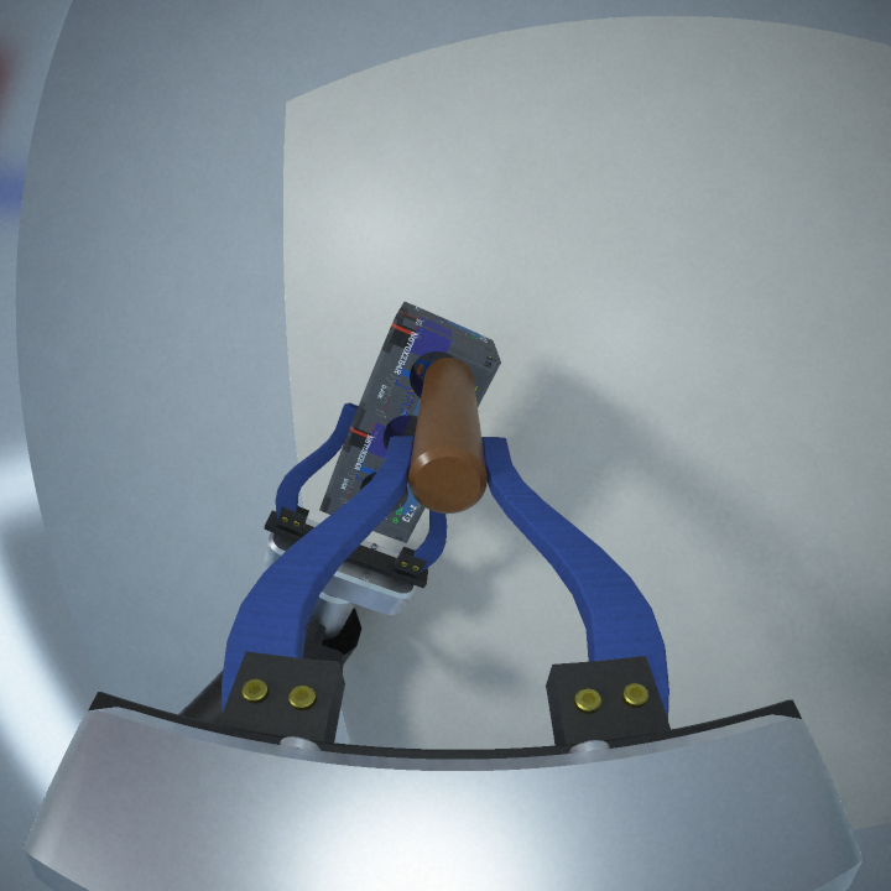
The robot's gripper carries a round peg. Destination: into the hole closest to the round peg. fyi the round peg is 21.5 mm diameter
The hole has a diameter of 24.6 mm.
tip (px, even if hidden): [448, 379]
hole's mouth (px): [437, 378]
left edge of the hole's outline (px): [409, 376]
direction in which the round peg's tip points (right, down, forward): [0.01, -0.46, 0.89]
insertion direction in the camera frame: [0.01, -0.46, 0.89]
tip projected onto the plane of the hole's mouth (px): [448, 377]
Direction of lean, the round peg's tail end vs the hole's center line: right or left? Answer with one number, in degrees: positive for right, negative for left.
0
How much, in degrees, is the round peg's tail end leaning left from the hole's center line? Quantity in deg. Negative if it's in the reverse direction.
0
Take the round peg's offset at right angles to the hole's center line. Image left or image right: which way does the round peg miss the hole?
Image right
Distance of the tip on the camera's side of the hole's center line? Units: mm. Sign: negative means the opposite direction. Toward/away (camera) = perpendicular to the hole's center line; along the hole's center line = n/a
0
